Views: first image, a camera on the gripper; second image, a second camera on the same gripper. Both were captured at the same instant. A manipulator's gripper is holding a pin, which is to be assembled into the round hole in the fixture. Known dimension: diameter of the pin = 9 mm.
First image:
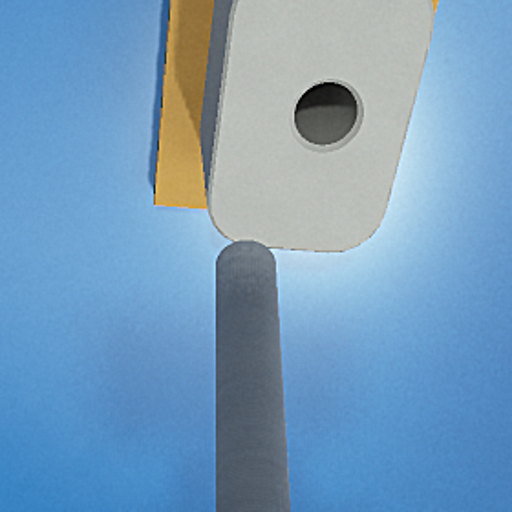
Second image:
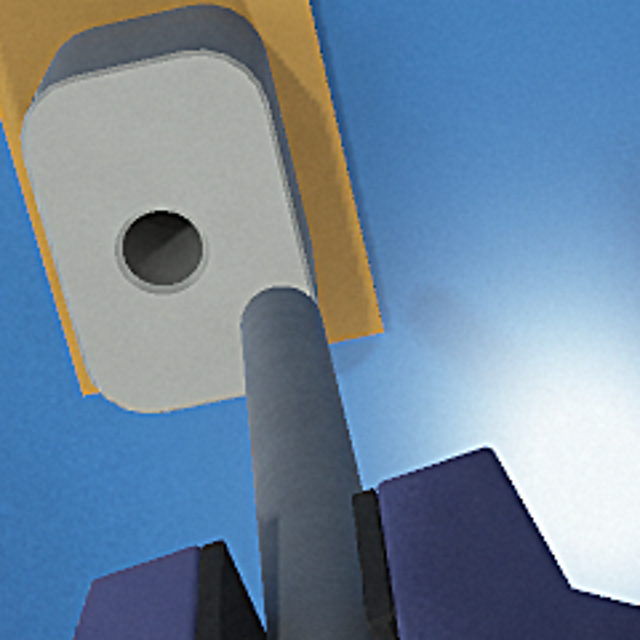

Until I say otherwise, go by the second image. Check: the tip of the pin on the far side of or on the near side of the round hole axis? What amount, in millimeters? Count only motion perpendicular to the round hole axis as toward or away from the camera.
9.3 mm to the near side
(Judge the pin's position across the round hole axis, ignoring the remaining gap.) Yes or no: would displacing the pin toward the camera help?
No
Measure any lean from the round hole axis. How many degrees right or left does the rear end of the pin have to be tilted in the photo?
1.8° left.
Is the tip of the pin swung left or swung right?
It's swung left.
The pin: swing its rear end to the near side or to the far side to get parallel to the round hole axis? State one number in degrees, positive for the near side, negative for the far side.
-4.7
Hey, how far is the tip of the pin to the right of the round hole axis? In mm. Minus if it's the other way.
14.9
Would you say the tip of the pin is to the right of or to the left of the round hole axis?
Right
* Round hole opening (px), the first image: x=326, y=116
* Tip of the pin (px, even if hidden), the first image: x=245, y=261
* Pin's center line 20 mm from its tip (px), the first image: x=248, y=350
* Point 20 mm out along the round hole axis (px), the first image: x=343, y=172
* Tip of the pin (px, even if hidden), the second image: x=281, y=321
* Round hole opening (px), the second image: x=162, y=251
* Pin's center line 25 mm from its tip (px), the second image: x=295, y=415
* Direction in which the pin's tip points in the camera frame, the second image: [-0.03, -0.23, 0.97]
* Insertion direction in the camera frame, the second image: [0.01, -0.30, 0.95]
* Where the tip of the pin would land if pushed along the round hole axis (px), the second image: x=275, y=193
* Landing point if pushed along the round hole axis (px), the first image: x=226, y=134
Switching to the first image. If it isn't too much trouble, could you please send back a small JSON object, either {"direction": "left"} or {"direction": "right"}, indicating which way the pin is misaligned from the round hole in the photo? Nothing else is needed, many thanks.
{"direction": "left"}
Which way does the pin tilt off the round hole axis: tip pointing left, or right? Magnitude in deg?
4.3° right
